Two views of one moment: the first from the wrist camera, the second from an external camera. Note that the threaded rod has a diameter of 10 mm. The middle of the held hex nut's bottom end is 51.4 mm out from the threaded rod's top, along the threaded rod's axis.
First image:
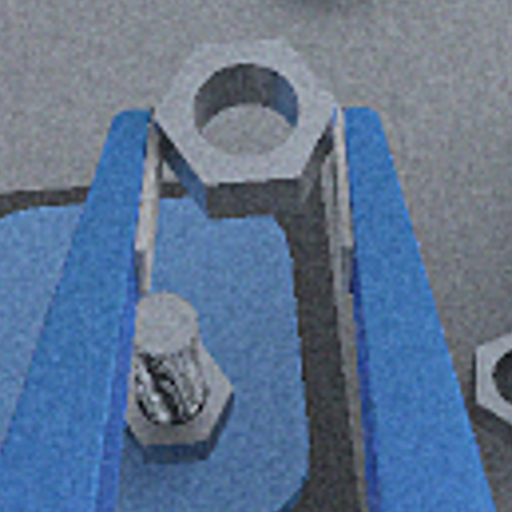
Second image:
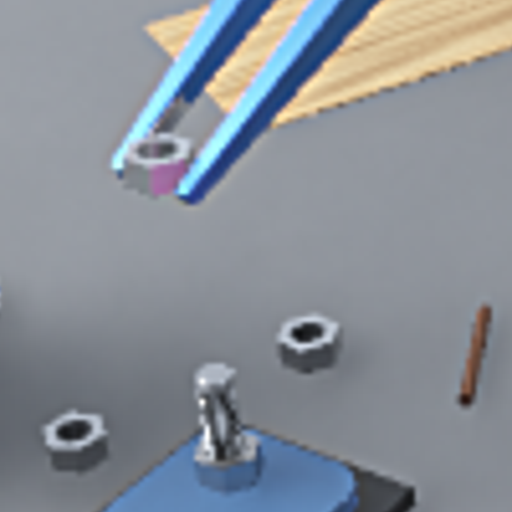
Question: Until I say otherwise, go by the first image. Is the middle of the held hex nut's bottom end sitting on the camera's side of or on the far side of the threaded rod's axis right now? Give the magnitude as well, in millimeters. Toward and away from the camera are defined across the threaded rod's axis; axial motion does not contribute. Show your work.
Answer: The first image: leading end at [248, 149], threaded rod at [162, 322]
The second image: leading end at [160, 180], threaded rod at [213, 373]
Let g be the gap along the axis, d the offset away from the first image's camera, and s the offset to the right in the first image
s ≈ 11.8 mm
In the first image it looks 16.5 mm out along the axis: 0.43 g + 0.9 d - 0.06 s = 16.5
In the second image it looks 49.6 mm out along the axis: 0.83 g - 0.39 d + 0.39 s = 49.6
Solving: g = 51.6 mm, d = -5.5 mm
=> Camera's side, 5.5 mm
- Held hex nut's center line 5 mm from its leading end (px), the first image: [246, 126]
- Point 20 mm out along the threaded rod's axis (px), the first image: [152, 253]
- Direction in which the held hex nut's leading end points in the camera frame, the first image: [-0.01, 0.49, 0.87]
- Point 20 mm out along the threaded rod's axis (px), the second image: [201, 308]
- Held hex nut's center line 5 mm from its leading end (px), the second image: [158, 162]
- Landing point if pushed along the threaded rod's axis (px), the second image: [192, 350]
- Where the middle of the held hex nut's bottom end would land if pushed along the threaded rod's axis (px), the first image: [252, 352]
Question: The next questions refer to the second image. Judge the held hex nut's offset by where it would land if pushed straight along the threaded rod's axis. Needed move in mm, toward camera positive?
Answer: 12.4 mm
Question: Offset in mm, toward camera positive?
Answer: -12.4 mm
